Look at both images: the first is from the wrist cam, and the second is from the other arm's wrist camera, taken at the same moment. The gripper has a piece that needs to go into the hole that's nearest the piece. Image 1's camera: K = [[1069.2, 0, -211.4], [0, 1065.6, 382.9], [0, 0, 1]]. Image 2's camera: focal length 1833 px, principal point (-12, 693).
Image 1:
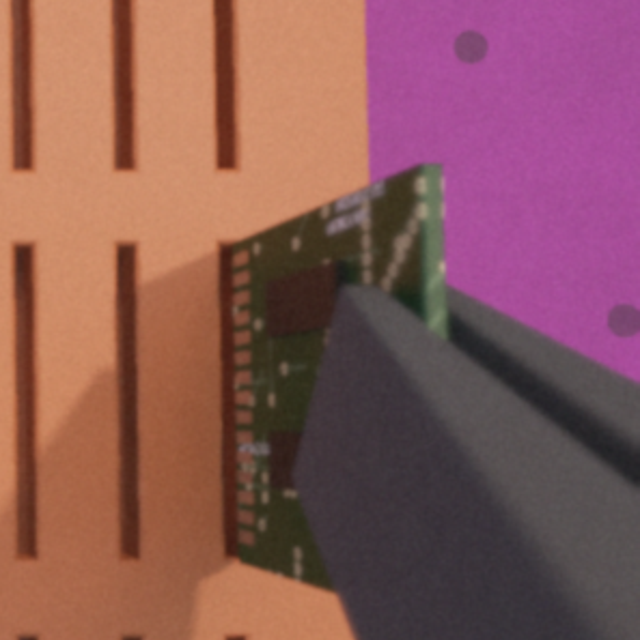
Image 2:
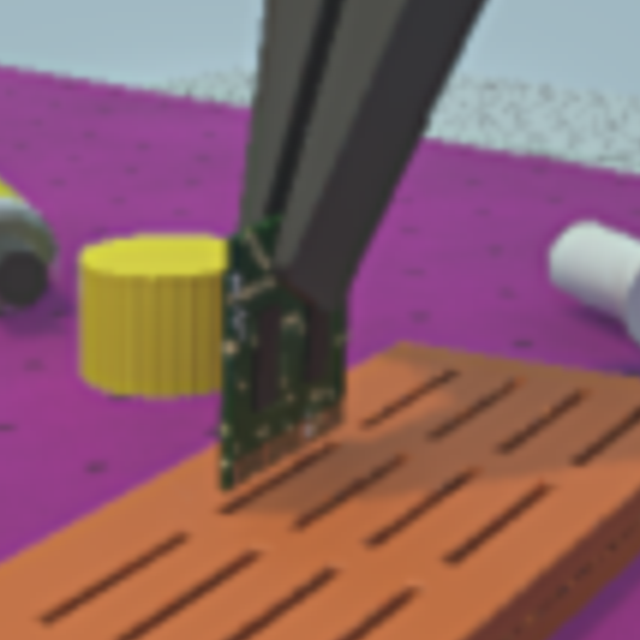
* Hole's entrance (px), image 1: (232, 400)
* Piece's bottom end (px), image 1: (242, 402)
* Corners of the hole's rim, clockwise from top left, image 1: (219, 243), (239, 243), (245, 560), (225, 560)
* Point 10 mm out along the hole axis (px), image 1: (274, 398)
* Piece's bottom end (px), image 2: (283, 457)
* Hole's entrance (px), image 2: (282, 475)
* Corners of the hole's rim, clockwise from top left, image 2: (214, 510), (332, 439), (344, 442), (227, 513)
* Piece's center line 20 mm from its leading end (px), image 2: (289, 316)
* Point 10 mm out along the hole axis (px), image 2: (285, 406)
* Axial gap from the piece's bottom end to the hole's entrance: 2.6 mm
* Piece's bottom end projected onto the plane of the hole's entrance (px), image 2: (282, 474)
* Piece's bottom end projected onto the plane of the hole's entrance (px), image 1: (232, 402)

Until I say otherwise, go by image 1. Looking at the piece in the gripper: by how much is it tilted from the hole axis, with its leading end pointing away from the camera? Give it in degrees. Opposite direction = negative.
0.1

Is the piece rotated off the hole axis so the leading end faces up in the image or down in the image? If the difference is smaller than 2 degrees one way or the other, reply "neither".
neither
